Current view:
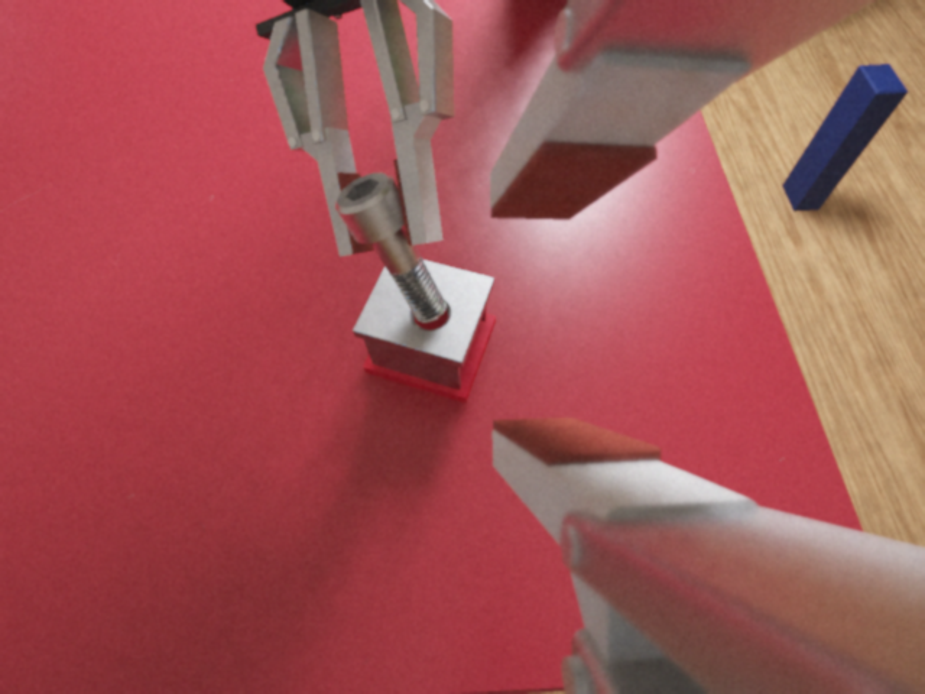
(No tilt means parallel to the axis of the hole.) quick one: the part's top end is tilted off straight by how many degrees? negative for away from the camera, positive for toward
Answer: -17°

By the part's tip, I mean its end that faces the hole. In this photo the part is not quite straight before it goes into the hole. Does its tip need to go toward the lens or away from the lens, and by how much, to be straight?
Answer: Away from the lens, 17°

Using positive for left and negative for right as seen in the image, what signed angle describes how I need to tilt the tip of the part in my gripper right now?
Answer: 17°

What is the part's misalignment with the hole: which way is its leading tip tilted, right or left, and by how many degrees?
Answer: Right, 17 degrees

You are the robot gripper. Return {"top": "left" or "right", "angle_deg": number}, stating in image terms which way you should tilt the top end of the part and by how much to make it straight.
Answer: {"top": "right", "angle_deg": 17}
